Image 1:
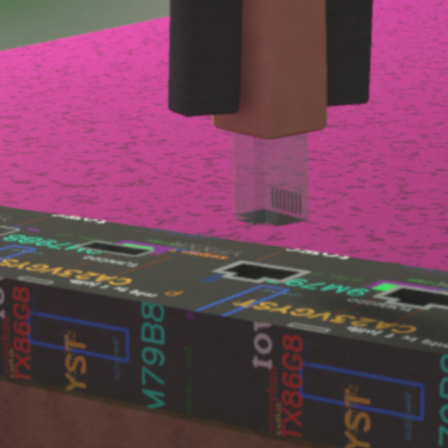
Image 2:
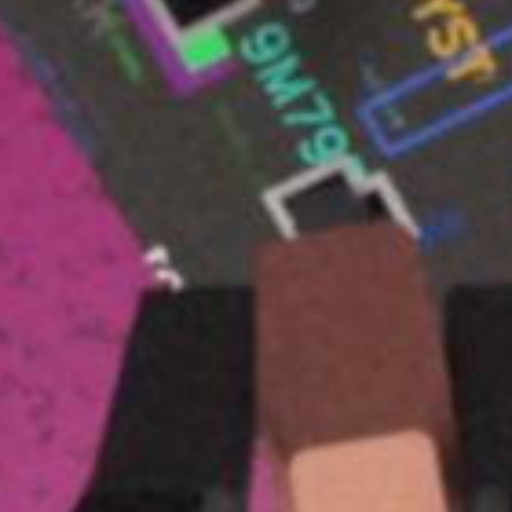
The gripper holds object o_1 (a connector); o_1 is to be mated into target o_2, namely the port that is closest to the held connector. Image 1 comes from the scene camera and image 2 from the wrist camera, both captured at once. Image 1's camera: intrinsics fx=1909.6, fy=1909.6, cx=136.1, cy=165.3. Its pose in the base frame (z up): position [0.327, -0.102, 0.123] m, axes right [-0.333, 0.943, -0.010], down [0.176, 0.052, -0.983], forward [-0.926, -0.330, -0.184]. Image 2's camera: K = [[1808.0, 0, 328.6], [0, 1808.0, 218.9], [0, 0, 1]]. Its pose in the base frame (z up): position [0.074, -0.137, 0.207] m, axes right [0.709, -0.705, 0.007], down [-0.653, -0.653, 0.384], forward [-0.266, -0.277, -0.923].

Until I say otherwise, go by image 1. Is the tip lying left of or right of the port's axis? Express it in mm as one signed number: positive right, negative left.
1.6
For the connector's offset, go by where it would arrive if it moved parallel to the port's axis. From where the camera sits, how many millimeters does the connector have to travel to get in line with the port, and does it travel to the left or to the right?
1.6 mm, to the left
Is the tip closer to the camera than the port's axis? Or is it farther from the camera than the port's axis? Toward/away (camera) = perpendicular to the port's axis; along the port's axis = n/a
closer
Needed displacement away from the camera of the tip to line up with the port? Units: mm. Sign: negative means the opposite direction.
2.4
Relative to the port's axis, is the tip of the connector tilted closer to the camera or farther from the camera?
farther
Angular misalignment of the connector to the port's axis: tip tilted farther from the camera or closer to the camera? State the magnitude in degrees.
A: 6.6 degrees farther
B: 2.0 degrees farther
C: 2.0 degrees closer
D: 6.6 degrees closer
B
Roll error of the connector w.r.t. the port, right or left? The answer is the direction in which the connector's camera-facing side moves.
left
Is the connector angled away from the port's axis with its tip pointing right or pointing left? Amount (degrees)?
right, 1.3 degrees
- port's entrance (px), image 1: (261, 271)
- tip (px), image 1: (271, 217)
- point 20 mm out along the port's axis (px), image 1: (261, 154)
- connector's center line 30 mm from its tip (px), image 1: (267, 37)
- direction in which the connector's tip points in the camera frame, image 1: [0.04, 0.98, 0.22]
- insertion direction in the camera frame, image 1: [0.01, 0.98, 0.18]
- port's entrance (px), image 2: (338, 233)
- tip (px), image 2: (338, 246)
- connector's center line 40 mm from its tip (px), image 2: (365, 462)
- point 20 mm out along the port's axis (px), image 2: (341, 324)
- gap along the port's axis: 9.8 mm
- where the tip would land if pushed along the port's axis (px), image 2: (337, 205)
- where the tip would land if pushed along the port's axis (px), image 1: (271, 275)
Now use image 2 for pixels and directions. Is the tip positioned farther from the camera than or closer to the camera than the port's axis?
closer
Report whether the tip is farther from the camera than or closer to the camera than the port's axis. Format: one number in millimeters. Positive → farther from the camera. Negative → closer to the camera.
-2.9
